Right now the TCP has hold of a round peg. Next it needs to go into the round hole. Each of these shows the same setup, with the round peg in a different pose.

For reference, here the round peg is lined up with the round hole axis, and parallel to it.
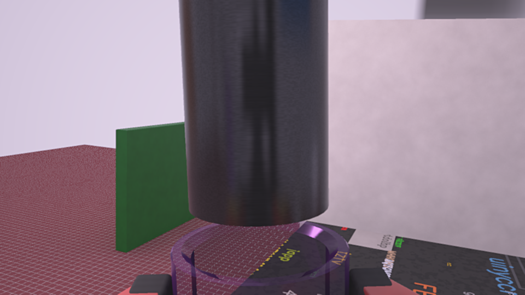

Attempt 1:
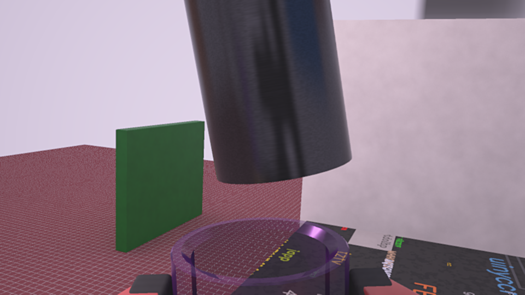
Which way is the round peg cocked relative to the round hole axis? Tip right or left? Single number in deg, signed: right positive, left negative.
+8
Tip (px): (283, 165)
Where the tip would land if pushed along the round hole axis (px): (285, 238)
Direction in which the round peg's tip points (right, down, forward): [0.17, 0.98, 0.13]

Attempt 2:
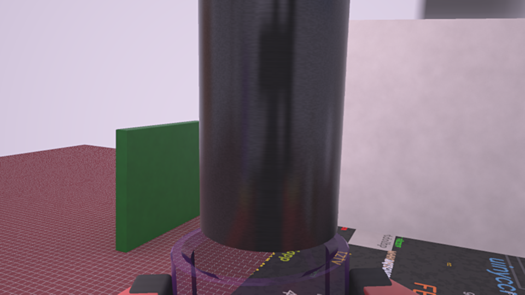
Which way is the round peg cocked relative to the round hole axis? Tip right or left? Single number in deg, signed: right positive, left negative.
-2
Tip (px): (268, 223)
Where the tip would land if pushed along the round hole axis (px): (268, 242)
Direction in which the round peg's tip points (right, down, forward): [-0.02, 0.98, 0.19]

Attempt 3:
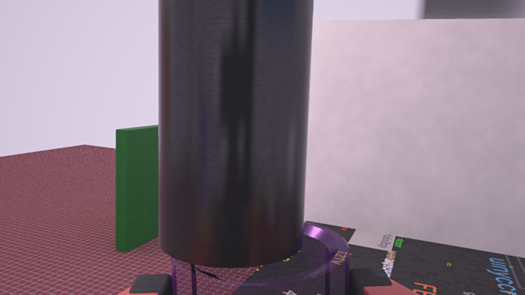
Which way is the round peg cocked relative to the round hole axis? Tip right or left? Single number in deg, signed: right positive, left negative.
-3
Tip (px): (231, 238)
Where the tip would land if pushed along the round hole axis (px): (232, 250)
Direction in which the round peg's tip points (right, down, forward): [-0.03, 0.99, 0.13]

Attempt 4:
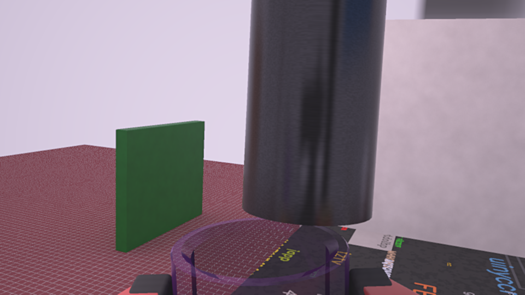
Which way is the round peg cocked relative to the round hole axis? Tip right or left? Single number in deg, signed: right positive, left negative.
-4
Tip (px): (306, 209)
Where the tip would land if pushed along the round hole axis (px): (306, 232)
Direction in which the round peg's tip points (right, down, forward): [-0.05, 1.00, 0.08]

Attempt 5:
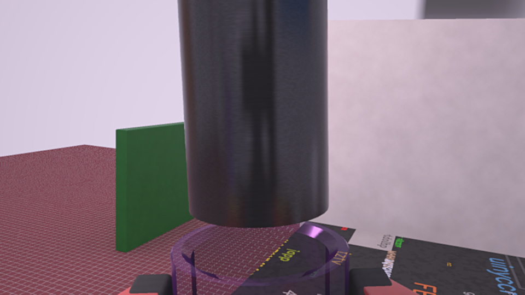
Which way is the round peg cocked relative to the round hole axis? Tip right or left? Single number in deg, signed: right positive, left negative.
0
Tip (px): (259, 205)
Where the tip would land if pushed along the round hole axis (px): (260, 243)
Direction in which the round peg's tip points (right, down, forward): [0.03, 0.99, 0.15]

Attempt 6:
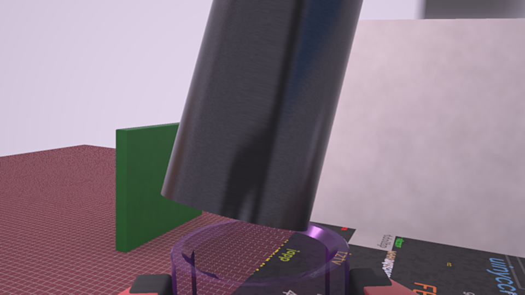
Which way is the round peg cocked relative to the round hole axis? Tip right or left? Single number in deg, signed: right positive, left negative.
-16
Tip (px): (234, 210)
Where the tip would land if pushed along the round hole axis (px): (236, 256)
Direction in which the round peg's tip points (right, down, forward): [-0.25, 0.97, -0.07]

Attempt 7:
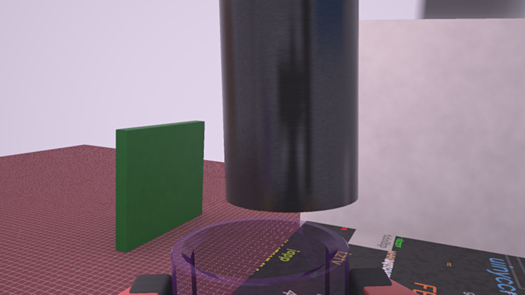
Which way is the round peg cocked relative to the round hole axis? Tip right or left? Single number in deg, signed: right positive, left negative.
0
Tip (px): (291, 195)
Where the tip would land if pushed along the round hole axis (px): (291, 235)
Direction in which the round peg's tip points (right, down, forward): [0.02, 0.99, 0.11]
